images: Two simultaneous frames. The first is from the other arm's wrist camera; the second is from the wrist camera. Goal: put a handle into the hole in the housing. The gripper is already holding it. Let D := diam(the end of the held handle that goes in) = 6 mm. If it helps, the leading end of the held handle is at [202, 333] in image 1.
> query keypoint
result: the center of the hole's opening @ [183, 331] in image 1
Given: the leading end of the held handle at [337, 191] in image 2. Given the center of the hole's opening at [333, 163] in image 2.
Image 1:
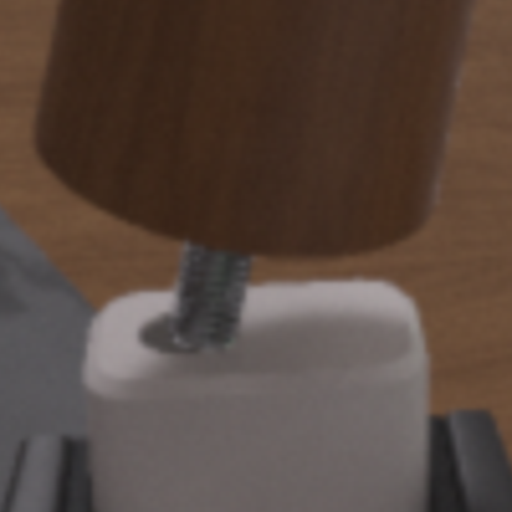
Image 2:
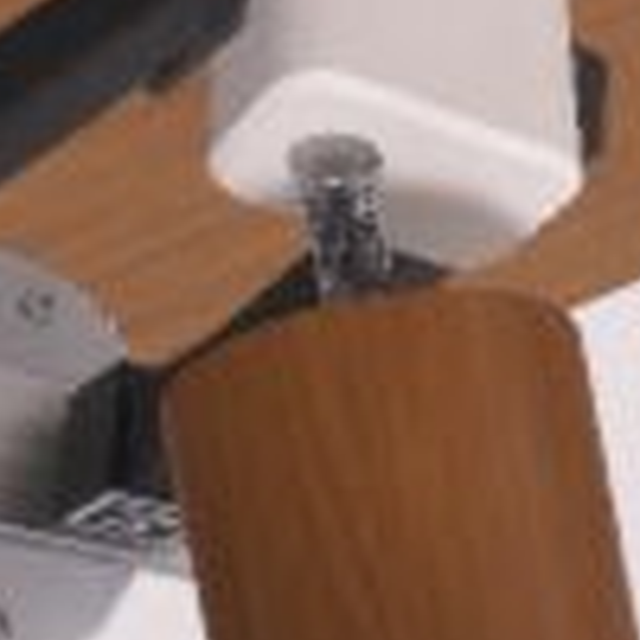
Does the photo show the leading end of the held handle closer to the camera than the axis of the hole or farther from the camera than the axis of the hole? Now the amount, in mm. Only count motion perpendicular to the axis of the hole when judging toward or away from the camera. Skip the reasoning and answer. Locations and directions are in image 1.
Closer, 2 mm
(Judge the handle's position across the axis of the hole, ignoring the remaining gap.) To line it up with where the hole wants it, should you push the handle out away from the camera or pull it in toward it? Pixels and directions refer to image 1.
Push out
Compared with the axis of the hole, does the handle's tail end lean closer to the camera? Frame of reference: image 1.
Yes
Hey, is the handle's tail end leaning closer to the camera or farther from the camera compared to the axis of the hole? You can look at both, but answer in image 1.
Closer
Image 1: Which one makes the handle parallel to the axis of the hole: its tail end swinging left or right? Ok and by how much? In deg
Left, 12.5°
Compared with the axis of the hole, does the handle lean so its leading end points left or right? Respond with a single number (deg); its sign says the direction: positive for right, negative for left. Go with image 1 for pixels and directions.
-12.5
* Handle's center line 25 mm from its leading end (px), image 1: [257, 59]
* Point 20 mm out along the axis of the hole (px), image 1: [171, 108]
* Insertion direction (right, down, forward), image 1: [0.02, 0.97, 0.26]
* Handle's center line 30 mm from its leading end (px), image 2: [407, 545]
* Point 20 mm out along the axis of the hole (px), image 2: [336, 381]
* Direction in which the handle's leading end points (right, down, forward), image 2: [-0.22, -0.92, 0.33]
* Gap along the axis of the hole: 1 mm
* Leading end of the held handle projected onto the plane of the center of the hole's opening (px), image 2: [337, 183]
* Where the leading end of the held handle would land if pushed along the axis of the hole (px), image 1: [202, 342]
